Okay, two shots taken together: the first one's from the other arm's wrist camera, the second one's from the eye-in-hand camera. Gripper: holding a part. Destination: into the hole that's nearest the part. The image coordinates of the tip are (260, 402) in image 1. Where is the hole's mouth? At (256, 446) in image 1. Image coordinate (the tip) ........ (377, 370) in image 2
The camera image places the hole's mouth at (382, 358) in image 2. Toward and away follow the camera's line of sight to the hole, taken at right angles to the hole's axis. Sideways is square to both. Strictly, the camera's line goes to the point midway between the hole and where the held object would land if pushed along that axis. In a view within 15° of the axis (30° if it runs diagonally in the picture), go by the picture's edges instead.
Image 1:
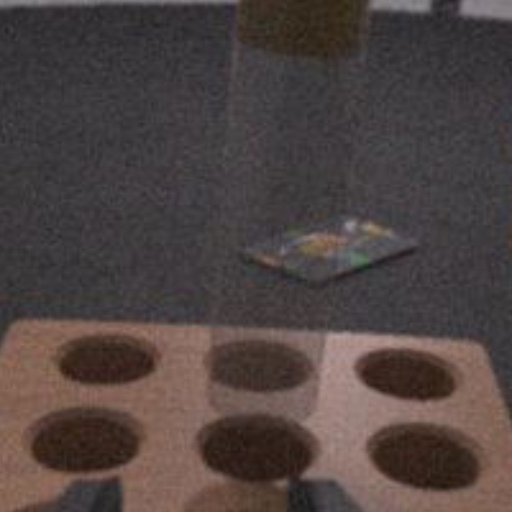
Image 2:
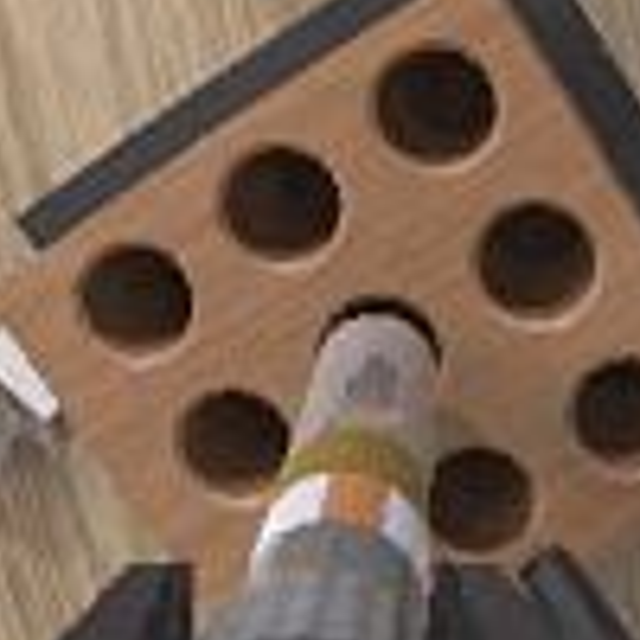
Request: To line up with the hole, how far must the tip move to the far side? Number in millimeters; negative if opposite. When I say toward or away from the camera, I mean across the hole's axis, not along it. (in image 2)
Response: 0.3
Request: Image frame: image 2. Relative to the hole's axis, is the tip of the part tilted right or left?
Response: Left
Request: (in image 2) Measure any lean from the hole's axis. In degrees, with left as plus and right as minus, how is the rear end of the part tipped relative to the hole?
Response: -3°
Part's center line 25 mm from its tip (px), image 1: (276, 261)
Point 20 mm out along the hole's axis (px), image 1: (263, 337)
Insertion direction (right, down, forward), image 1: [-0.02, 0.81, 0.59]
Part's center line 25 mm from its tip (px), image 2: (368, 417)
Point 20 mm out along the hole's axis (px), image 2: (368, 392)
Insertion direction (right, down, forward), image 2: [0.14, -0.40, 0.90]
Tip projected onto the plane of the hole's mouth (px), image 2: (382, 356)
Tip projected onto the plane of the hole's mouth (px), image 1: (258, 445)
